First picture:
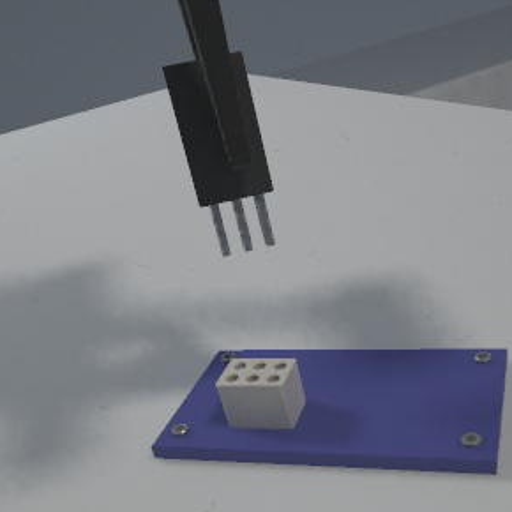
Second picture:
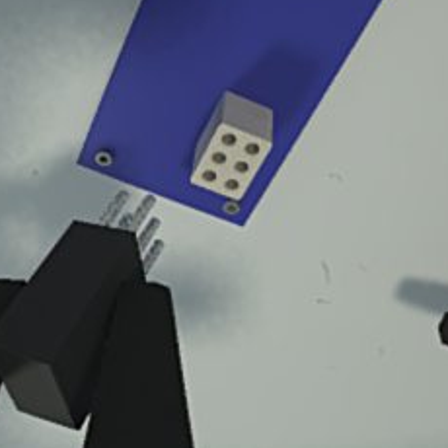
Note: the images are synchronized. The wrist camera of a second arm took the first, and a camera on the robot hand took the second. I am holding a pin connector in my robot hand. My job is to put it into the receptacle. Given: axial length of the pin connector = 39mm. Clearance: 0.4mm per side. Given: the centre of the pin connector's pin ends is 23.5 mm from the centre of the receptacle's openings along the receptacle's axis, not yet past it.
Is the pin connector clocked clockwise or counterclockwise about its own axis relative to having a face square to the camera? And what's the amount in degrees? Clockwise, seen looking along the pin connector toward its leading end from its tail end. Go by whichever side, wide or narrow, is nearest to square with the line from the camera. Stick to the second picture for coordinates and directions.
counterclockwise, 33°
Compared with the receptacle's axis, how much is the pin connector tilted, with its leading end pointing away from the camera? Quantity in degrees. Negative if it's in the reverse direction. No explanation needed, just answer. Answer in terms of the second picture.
-3
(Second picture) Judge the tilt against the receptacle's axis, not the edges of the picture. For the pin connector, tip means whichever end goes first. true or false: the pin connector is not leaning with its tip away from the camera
true
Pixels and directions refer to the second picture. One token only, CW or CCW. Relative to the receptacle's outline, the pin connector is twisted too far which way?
CCW
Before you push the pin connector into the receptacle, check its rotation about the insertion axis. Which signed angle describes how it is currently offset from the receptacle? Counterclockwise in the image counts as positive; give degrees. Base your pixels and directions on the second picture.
+29°
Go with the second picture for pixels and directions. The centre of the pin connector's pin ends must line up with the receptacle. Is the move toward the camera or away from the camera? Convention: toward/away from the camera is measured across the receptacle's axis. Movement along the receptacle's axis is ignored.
away
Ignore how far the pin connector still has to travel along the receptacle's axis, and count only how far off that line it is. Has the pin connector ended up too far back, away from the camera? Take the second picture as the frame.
No
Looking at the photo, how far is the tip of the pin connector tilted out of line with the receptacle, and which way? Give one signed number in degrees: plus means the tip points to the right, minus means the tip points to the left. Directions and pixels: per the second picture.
15°
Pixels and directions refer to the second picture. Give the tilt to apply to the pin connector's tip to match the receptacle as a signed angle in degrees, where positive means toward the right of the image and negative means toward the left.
-15°
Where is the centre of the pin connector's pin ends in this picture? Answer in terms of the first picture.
(248, 249)
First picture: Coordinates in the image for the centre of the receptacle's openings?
(256, 371)
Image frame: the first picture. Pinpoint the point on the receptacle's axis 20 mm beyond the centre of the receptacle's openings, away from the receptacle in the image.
(234, 293)
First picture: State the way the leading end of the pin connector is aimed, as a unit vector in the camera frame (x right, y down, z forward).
[0.20, 0.92, 0.34]
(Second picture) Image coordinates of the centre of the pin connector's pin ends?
(142, 219)
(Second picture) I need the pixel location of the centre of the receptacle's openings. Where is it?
(230, 163)
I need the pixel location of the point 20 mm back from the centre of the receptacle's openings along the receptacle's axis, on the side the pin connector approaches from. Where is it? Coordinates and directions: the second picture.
(223, 229)
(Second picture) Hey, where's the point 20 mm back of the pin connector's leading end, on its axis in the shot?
(90, 298)
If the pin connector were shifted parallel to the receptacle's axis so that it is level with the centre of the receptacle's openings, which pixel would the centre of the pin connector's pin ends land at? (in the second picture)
(160, 142)
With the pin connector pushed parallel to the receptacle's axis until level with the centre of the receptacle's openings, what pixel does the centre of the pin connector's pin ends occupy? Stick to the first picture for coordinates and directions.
(270, 338)
